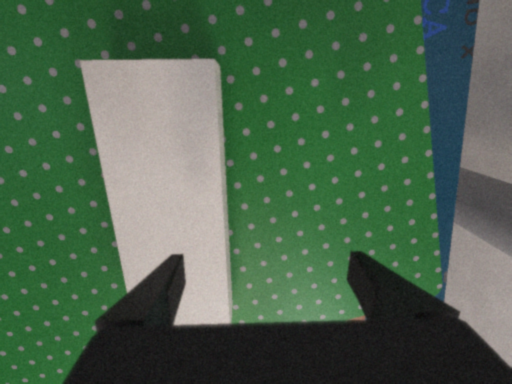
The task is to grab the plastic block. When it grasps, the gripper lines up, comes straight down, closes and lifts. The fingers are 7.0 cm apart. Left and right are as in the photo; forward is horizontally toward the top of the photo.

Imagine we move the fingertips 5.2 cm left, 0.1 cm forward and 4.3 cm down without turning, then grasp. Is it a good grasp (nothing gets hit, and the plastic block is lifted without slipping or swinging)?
Yes.

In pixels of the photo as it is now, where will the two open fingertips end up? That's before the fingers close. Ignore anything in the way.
(106, 223) and (232, 222)

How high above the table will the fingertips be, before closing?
2.5 cm
